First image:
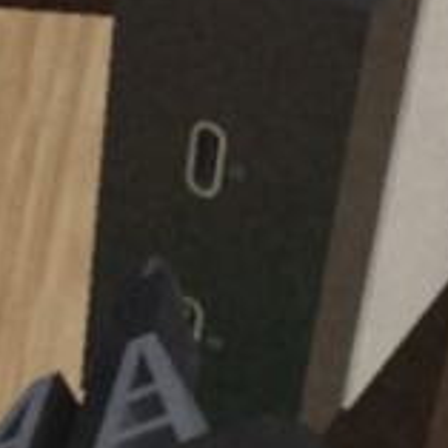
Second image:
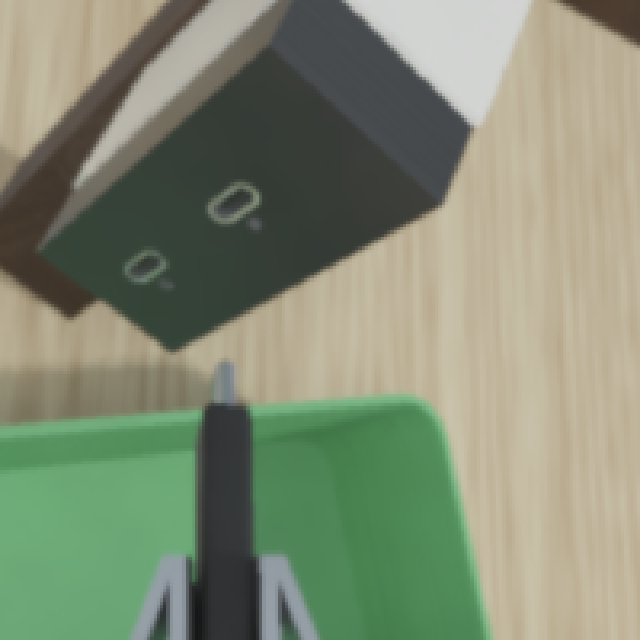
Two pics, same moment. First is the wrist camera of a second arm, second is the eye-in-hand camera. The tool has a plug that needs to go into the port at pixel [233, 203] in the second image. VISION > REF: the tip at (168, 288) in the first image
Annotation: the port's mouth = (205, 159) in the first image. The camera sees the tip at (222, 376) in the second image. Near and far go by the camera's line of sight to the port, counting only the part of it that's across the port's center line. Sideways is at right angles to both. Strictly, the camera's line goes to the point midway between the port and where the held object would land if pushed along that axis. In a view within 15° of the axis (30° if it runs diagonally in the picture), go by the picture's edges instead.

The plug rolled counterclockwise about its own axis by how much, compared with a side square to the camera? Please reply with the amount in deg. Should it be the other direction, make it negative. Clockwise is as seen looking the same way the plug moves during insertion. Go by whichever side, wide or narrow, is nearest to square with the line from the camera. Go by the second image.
-6
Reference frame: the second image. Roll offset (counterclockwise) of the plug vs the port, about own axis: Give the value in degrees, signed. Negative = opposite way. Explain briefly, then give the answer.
Across its tip, its midline runs from (212, 375) to (232, 376)
Matched to the port, that would run from (214, 373) to (230, 378)
So it's rolled about 29° counterclockwise
So: 29
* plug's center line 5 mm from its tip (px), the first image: (162, 312)
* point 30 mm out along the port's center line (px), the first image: (72, 306)
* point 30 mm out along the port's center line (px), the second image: (144, 373)
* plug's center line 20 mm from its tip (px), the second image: (223, 521)
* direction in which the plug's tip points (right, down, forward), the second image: [0.01, -0.90, 0.44]
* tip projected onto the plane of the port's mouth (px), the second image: (290, 235)
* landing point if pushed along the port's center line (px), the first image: (277, 165)
